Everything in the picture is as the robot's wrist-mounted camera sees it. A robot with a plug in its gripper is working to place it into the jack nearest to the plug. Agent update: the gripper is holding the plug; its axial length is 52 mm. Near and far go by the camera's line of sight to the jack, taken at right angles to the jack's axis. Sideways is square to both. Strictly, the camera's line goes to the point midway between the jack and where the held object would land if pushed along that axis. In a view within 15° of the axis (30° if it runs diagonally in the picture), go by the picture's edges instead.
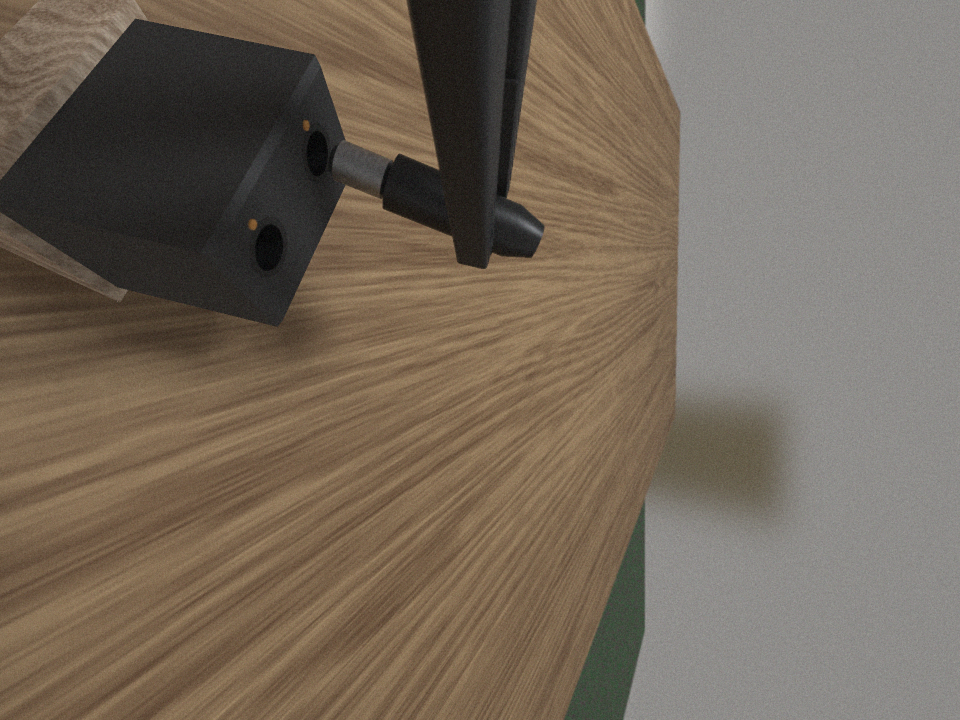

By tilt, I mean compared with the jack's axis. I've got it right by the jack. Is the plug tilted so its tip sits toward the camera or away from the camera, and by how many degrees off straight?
Tip toward the camera, 9°
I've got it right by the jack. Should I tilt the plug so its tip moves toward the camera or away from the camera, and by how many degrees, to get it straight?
Tip away from the camera, 9°
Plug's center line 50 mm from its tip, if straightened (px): (545, 204)
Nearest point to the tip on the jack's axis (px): (333, 157)
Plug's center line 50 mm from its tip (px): (531, 239)
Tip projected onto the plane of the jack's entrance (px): (317, 154)
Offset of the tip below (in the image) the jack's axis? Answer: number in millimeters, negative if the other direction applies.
+0.1
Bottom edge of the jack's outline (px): (316, 176)
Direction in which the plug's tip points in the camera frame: [-0.93, -0.34, -0.14]
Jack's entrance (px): (317, 154)
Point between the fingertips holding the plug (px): (484, 226)
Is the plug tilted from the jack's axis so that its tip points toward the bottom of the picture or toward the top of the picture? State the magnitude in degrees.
Up, 10°
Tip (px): (334, 158)
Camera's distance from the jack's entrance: 11.5 cm
